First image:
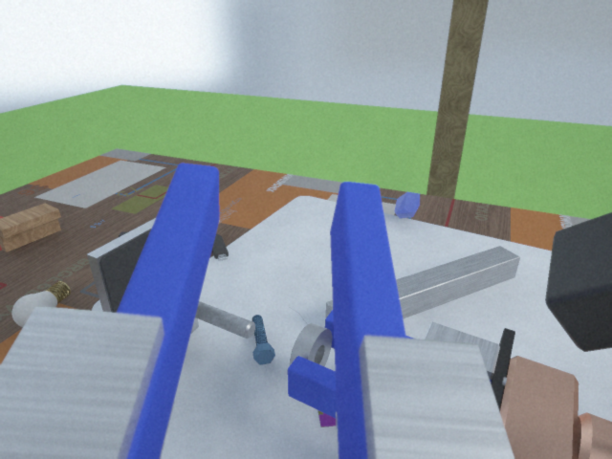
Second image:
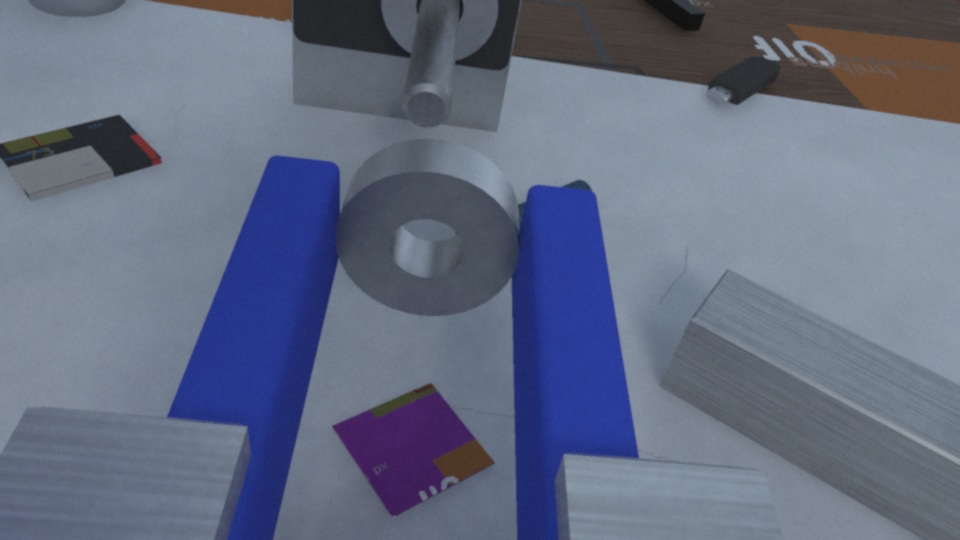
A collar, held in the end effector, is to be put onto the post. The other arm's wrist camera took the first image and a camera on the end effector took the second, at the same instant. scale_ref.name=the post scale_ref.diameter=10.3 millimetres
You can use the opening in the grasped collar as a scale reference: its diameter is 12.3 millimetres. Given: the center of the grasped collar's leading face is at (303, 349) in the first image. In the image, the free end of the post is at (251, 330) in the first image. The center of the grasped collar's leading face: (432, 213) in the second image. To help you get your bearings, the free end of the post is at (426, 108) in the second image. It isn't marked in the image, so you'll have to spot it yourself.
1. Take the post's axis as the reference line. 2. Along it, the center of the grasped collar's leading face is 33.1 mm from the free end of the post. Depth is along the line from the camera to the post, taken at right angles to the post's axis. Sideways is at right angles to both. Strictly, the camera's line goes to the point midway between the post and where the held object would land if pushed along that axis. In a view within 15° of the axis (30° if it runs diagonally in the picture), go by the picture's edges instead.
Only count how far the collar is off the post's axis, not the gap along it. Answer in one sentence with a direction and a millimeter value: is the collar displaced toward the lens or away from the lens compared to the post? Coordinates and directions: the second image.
It is displaced 1.9 mm away from the lens.

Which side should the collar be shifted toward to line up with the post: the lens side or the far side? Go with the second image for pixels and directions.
the lens side

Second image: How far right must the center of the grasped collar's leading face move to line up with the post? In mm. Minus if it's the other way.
-3.4

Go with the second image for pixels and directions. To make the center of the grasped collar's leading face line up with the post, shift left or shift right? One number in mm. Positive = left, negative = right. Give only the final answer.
3.4
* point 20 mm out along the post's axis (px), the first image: (280, 342)
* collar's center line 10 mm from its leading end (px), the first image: (319, 355)
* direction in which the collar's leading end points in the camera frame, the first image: [-0.86, -0.23, 0.45]
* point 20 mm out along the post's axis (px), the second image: (419, 161)
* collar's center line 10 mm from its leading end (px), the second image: (427, 248)
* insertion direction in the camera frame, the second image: [0.01, -0.65, 0.76]
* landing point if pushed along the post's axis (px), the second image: (441, 118)
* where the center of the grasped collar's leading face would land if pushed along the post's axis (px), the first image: (255, 329)

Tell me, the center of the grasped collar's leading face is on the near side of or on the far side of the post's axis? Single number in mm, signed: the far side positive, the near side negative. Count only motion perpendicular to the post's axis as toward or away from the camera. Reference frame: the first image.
3.7
